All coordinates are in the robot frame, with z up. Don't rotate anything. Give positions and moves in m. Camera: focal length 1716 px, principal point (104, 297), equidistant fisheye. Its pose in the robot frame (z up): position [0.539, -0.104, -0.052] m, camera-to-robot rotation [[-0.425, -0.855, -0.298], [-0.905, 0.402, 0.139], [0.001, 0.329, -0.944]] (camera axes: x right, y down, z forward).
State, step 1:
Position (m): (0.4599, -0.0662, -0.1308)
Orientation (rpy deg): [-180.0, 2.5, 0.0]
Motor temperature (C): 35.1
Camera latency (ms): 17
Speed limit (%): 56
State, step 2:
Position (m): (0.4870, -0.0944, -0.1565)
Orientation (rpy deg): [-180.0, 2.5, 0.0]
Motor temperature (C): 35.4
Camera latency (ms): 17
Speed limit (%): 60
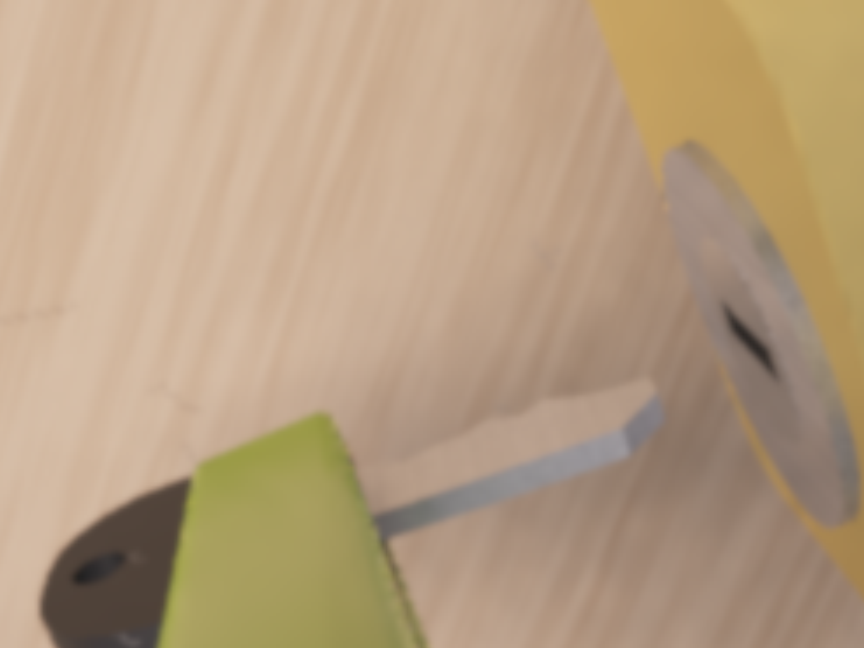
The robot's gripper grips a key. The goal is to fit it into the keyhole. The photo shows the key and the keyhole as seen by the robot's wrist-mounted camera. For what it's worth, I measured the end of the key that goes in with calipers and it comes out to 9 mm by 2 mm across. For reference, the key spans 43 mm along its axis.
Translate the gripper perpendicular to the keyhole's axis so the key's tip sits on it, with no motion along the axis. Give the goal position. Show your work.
Now at (0.4870, -0.0944, -0.1565)
Move by (-0.0001, 0.0000, -0.0022)
x: 0.4870 - 0.0001 = 0.4869
y: -0.0944 + 0.0000 = -0.0944
z: -0.1565 - 0.0022 = -0.1587
Answer: (0.4869, -0.0944, -0.1587)
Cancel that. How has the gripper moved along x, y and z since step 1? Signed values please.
(0.0271, -0.0282, -0.0257)
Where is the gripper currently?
(0.4870, -0.0944, -0.1565)
